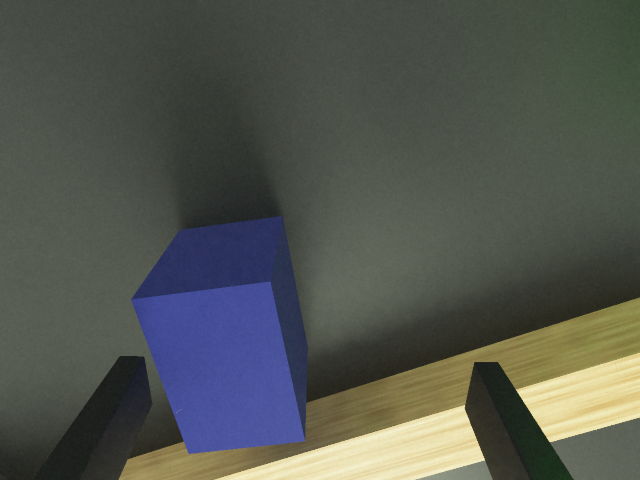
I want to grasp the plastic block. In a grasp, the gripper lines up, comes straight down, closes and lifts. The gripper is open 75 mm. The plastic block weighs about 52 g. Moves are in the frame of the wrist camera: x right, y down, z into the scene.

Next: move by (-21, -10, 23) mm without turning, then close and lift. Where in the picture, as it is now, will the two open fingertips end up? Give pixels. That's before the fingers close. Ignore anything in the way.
(106, 321) and (370, 325)

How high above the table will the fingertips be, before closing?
16 mm

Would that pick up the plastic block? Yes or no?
Yes
